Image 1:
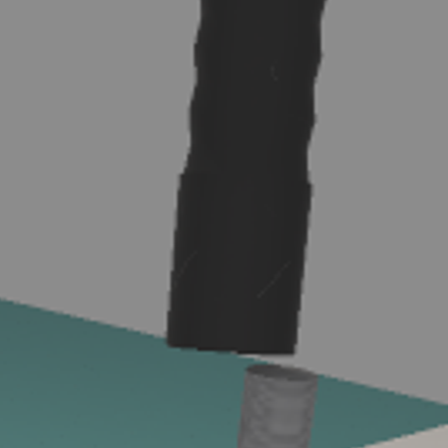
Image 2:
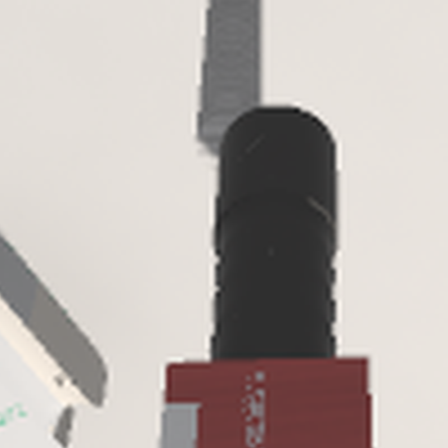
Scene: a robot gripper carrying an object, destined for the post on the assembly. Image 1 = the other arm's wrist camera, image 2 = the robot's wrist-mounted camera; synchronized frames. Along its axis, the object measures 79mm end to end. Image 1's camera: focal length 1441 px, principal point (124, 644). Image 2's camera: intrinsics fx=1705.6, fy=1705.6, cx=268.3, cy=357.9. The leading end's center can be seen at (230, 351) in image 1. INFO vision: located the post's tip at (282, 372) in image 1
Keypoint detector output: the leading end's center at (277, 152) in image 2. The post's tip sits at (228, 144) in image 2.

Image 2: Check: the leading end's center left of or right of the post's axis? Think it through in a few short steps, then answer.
Leading end at (277, 152), post at (228, 144)
Gap along the axis ≈ 1.6 mm
Pushed straight on, it lands at (277, 146)
Its miss has a component of 49.5 px right
Scale that way ≈ 9.43 px/mm
Offset = 49.5 / 9.43 = 5.2 mm
Answer: right
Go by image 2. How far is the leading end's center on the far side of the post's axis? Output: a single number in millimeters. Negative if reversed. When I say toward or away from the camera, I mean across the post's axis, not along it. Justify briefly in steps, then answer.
Image 2: leading end at (277, 152), post at (228, 144)
Image 1: leading end at (230, 351), post at (282, 372)
Let g be the gap along the axis, d the offset away from image 2's camera, and s the offset to the right in image 2
s ≈ 5.2 mm
In image 2 it looks 0.6 mm out along the axis: 0.41 g + 0.91 d - 0.03 s = 0.6
In image 1 it looks 1.4 mm out along the axis: 0.98 g + 0.19 d - 0.05 s = 1.4
Solving: g = 1.7 mm, d = 0.1 mm
Answer: 0.1
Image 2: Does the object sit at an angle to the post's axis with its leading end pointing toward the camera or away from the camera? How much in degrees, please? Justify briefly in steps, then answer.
If it were straight, the object would be seen about 25° from end-on
It's seen about 34° from end-on
Its tail end leans 34 - 25 = 9° away from the camera, so its leading end points toward the camera
Answer: toward, 9°
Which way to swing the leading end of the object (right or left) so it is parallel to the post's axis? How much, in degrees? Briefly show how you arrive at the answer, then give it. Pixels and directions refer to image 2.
Leading end at (277, 152)
30 mm back along its center line: (273, 336)
If it were straight, that would be at (279, 292)
The difference has a component of 4.6 px left
At about 10.98 px/mm, that's 4.6 / 10.98 = 0.4 mm
Its tail end leans asin(0.4 / 30) = 1° that way, so its leading end points right
Answer: left, 1°
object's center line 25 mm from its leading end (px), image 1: (255, 71)
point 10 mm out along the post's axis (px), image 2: (226, 185)
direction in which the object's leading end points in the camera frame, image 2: [0.02, -0.65, 0.76]
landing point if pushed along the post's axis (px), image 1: (228, 368)
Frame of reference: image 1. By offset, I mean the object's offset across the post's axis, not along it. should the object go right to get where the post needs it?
yes
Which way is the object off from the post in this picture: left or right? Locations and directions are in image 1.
left
